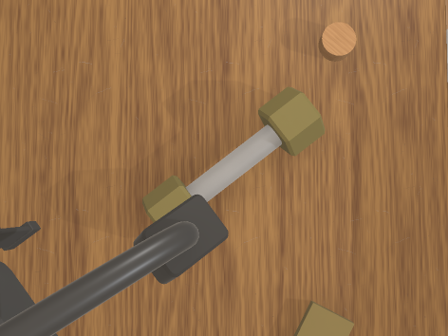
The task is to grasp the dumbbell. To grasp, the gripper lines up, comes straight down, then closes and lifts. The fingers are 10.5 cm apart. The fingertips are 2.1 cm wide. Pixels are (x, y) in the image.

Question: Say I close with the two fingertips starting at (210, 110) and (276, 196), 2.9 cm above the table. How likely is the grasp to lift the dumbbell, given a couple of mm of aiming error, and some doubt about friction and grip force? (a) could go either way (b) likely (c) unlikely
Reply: a
